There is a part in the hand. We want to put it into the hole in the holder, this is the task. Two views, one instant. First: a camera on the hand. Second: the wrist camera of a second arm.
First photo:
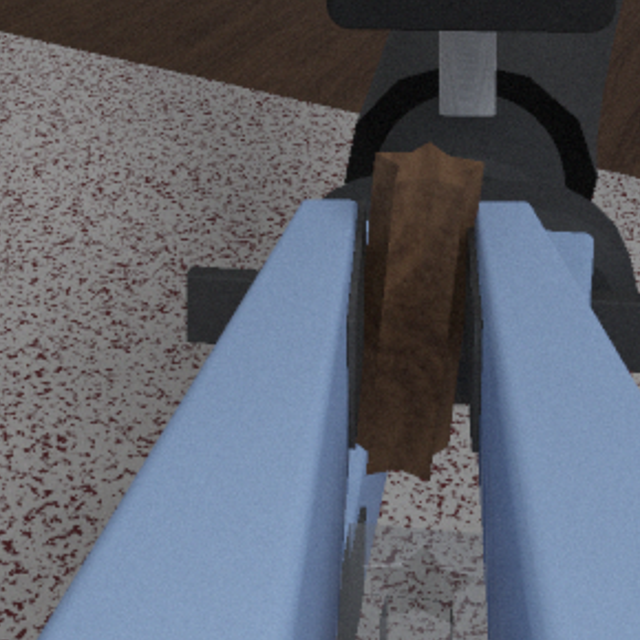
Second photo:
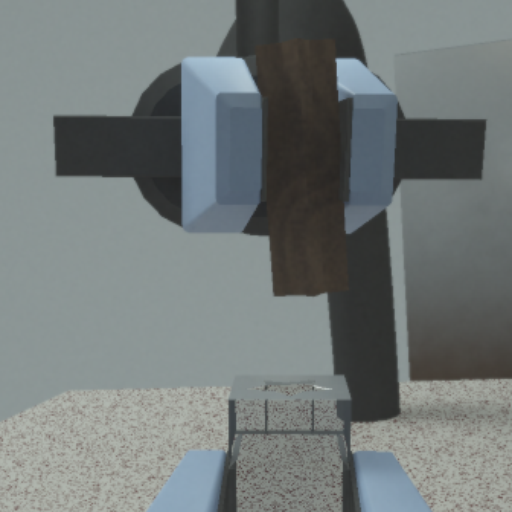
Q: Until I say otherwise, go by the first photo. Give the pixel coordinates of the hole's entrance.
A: (420, 584)
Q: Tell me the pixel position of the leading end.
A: (398, 451)
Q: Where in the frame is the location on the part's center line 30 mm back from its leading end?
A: (424, 212)
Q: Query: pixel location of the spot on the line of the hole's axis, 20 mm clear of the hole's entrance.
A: (424, 438)
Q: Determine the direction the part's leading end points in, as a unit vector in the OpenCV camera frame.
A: [-0.07, 0.92, 0.38]
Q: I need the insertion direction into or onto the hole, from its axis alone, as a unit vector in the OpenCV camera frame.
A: [0.00, 0.92, 0.38]
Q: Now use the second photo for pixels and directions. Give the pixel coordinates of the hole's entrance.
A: (289, 386)
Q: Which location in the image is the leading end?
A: (310, 292)
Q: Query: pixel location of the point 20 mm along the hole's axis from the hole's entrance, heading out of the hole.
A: (290, 259)
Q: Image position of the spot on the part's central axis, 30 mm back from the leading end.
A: (296, 84)
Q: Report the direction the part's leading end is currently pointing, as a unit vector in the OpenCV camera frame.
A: [0.08, 0.97, 0.24]
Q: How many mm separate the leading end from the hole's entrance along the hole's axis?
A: 15 mm
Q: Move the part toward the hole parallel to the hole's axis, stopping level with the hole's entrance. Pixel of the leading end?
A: (309, 391)
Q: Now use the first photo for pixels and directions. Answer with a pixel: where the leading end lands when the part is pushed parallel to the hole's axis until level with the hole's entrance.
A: (396, 560)
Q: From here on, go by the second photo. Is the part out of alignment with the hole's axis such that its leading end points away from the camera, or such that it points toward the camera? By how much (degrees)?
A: away, 1 degree
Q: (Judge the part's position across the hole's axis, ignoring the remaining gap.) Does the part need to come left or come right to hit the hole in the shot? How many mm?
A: Left, 3 mm
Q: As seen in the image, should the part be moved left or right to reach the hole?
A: Left
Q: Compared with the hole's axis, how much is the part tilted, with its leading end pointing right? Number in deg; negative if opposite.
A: +4
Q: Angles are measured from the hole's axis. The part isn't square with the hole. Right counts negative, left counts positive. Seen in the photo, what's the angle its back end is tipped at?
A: 4°
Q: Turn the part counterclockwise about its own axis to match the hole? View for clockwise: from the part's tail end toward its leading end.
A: no
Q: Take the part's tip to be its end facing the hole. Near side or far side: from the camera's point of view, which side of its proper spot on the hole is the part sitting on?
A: Near side
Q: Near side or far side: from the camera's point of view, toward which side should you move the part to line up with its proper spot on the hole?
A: Far side
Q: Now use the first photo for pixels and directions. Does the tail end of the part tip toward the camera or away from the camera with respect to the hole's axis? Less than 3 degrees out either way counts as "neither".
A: neither
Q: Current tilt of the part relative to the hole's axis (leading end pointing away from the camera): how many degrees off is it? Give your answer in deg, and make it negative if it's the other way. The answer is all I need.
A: -1
